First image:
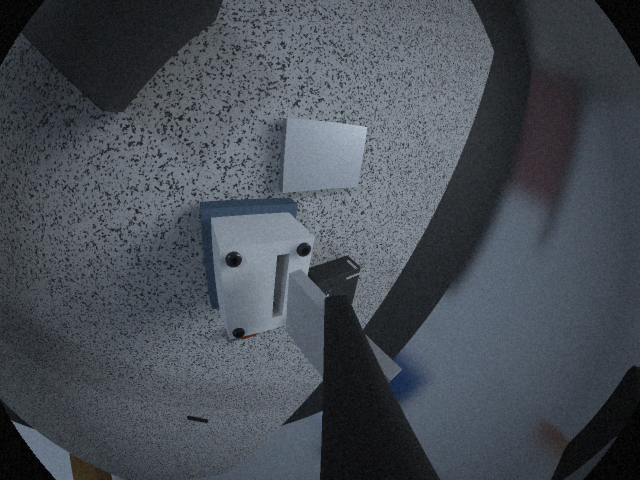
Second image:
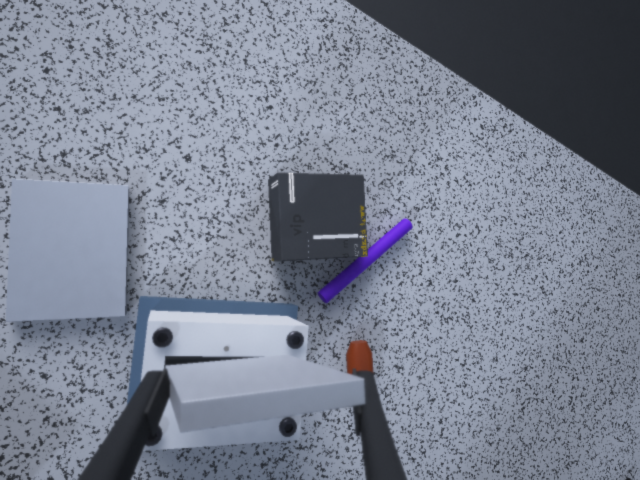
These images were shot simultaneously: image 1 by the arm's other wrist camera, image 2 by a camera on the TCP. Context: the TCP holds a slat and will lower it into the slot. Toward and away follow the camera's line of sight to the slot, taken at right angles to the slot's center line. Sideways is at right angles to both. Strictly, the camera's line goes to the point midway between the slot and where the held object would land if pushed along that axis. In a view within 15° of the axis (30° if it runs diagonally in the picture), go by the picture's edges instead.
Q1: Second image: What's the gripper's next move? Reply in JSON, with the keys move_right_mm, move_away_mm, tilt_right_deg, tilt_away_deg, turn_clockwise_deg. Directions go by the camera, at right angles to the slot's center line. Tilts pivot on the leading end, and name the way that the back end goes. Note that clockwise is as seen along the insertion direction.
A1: {"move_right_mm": -0.9, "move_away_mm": 1.2, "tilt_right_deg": -6, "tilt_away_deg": 4, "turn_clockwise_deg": 5}
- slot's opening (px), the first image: [279, 289]
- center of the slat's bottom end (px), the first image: [292, 303]
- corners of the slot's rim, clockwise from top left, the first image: [277, 255], [289, 253], [282, 315], [272, 317]
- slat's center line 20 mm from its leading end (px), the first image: [316, 333]
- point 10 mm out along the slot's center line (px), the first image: [288, 302]
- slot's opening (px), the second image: [224, 364]
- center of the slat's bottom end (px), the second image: [229, 368]
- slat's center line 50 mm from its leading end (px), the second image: [273, 397]
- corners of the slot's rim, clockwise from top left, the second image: [165, 356], [280, 356], [279, 373], [163, 374]
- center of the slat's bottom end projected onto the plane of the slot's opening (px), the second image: [225, 360]
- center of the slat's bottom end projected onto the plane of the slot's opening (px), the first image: [282, 288]
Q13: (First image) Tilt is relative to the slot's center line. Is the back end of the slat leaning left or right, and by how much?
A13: Right, 5°
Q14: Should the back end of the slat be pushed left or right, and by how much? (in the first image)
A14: Left, 5°
